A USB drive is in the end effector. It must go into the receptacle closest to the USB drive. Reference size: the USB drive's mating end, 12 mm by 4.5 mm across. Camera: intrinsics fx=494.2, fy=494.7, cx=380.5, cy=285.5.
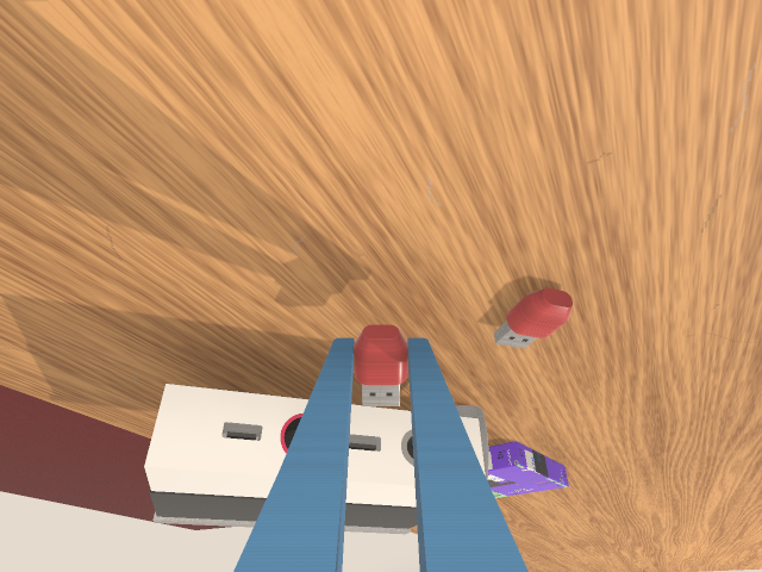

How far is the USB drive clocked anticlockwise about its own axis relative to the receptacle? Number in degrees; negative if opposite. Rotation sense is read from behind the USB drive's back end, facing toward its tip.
-3
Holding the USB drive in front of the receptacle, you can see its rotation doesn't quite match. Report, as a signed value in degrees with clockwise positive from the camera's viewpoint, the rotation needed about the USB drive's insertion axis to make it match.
-3 degrees
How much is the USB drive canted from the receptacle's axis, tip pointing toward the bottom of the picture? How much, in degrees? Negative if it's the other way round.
20
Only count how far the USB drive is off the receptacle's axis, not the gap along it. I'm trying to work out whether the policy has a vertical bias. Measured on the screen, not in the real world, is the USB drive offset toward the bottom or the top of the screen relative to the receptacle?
Top
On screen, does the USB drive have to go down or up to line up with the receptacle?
Down
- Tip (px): (381, 401)
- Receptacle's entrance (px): (363, 442)
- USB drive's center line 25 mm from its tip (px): (381, 343)
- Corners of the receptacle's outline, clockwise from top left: (346, 433), (380, 437), (380, 451), (346, 448)
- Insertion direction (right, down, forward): [-0.30, 0.54, 0.78]
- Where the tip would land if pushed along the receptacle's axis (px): (360, 425)
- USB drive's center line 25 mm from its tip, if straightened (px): (407, 369)
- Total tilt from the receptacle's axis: 27°
